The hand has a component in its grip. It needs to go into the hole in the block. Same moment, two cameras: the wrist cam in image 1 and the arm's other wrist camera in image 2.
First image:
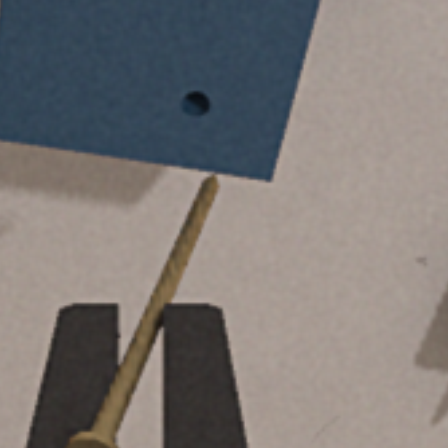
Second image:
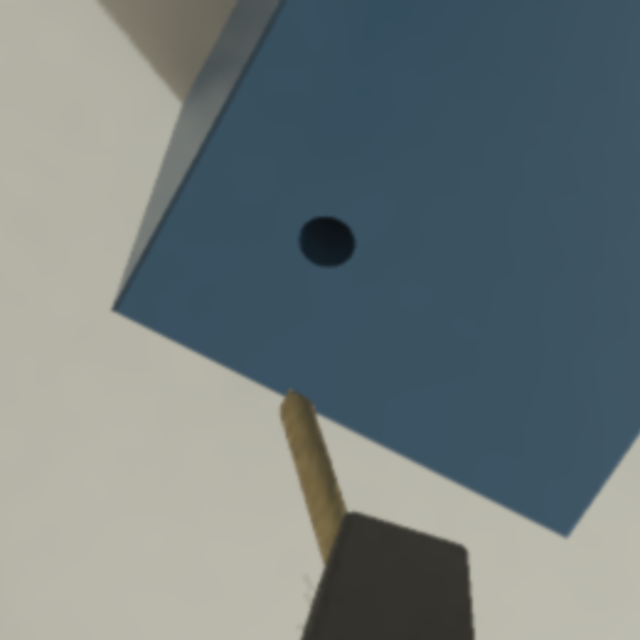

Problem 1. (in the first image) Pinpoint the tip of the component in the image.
[214, 175]
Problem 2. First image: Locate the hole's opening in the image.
[195, 104]
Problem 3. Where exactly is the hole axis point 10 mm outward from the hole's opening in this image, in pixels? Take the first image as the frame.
[197, 143]
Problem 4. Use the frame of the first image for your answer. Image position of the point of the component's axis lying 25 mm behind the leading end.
[176, 264]
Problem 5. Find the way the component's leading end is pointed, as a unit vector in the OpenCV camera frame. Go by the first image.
[0.19, -0.50, 0.85]
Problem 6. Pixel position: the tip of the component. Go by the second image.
[290, 391]
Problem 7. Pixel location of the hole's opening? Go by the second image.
[326, 241]
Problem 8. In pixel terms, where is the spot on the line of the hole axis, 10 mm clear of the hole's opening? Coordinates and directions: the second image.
[312, 310]
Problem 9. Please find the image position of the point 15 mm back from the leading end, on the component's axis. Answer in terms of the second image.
[320, 486]
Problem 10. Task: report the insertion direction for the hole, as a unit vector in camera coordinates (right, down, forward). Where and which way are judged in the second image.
[-0.02, -0.57, 0.82]
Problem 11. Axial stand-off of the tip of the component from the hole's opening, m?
0.0175 m
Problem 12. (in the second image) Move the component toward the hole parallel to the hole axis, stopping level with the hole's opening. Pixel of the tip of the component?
[317, 266]
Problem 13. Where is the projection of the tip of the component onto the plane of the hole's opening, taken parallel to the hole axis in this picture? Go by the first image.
[211, 104]
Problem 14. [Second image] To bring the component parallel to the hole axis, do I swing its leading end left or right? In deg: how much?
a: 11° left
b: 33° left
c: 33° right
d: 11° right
d
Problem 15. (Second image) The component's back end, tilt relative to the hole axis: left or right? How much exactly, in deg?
11° right
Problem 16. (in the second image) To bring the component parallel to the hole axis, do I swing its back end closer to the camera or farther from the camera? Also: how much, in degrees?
10° farther
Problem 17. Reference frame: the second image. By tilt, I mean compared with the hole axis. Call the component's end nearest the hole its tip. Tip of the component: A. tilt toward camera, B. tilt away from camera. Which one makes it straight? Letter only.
A
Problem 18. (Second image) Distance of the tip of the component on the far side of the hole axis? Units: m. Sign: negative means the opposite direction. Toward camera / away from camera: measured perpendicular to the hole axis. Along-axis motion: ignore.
0.0020
